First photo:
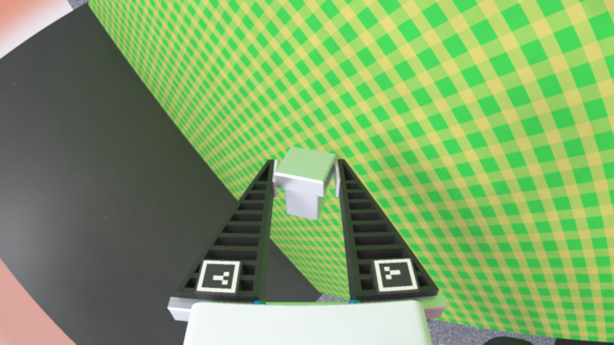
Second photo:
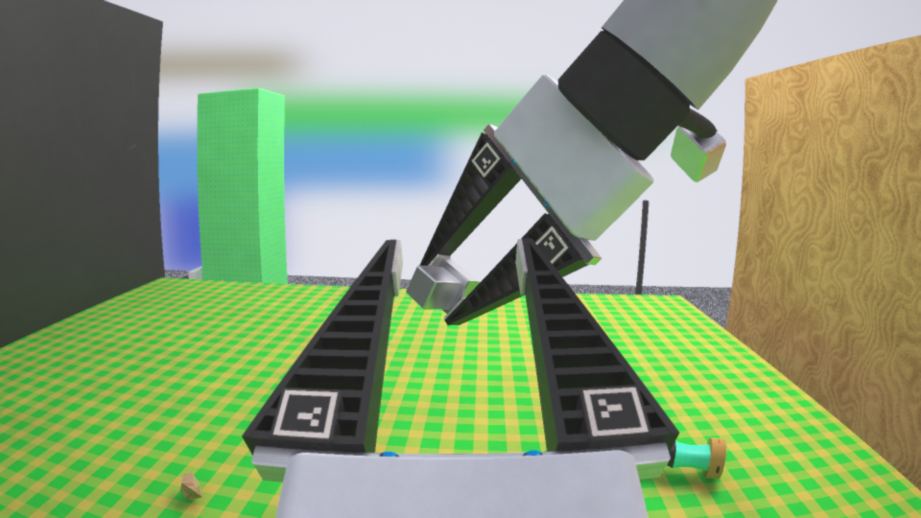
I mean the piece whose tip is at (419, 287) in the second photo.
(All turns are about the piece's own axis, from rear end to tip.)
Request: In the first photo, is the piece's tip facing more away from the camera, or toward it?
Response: Away
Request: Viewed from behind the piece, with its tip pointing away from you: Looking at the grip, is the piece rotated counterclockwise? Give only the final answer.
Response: No
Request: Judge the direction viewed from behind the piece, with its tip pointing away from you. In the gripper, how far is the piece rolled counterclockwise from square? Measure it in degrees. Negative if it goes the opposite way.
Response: -19
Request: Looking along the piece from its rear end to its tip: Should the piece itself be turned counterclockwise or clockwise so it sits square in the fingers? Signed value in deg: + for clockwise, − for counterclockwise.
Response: -19
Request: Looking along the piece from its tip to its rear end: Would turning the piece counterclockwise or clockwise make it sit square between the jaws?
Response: Clockwise
